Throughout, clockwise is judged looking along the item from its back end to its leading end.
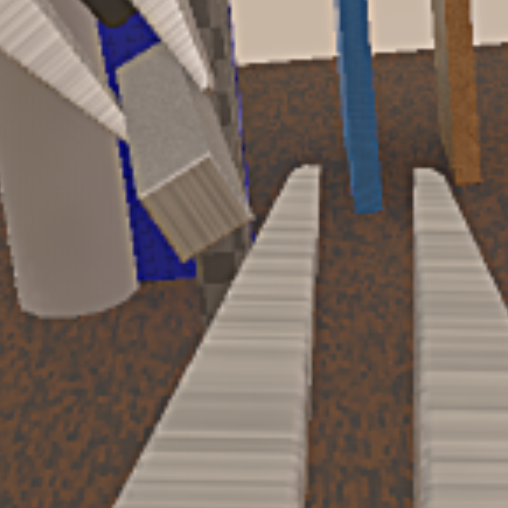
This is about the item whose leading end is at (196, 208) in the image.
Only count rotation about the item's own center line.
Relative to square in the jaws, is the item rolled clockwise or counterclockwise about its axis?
Counterclockwise
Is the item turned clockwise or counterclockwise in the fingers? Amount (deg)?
Counterclockwise, 9°
